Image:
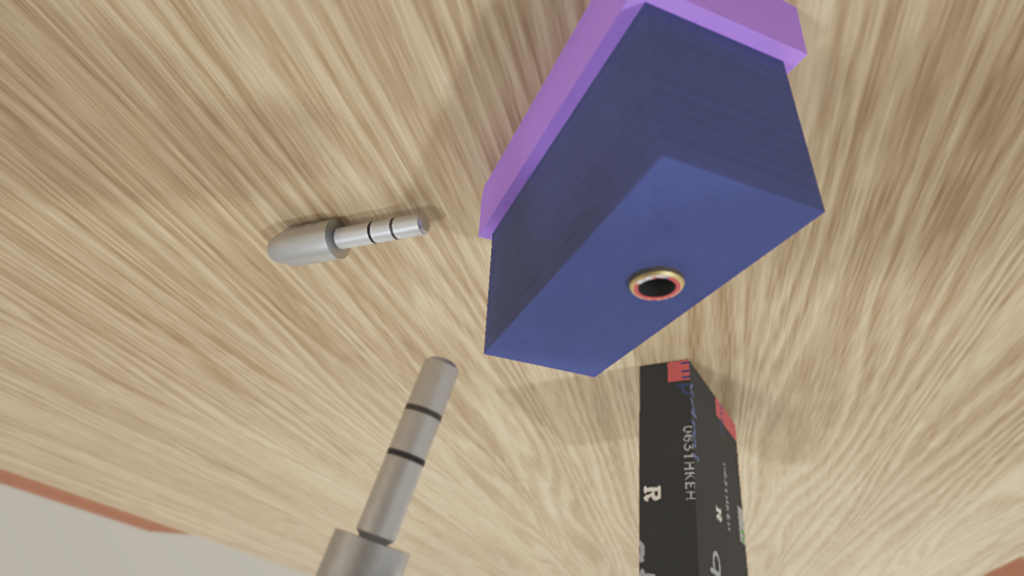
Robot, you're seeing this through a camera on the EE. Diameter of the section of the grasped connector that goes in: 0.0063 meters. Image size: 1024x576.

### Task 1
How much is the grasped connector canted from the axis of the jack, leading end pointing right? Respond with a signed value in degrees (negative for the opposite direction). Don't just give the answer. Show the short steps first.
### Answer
Leading end at [443, 361]
30 mm back along its center line: [373, 541]
If it were straight, that would be at [423, 549]
The difference has a component of 54.9 px left
At about 6.63 px/mm, that's 54.9 / 6.63 = 8.3 mm
Its back end leans asin(8.3 / 30) = 16° that way, so its leading end points right
Final answer: 16
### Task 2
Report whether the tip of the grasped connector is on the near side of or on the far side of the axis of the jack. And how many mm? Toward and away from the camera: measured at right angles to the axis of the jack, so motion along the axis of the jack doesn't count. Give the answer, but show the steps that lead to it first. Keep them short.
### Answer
Leading end at [443, 361], jack at [656, 287]
Gap along the axis ≈ 14.0 mm
Pushed straight in, it lands at [451, 291]
Its miss has a component of 5.3 px to the far side
Scale that way ≈ 2.87 px/mm
Offset = 5.3 / 2.87 = 1.8 mm
Final answer: 1.8 mm to the far side
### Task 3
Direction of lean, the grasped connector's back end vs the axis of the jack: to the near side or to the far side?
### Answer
far side
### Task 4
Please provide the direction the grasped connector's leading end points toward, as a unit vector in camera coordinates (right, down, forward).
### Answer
[0.31, -0.86, 0.41]
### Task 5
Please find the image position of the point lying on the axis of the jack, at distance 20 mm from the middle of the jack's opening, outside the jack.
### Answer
[666, 394]
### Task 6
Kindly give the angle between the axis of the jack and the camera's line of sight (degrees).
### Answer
59
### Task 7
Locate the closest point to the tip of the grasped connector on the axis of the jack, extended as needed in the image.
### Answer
[663, 360]
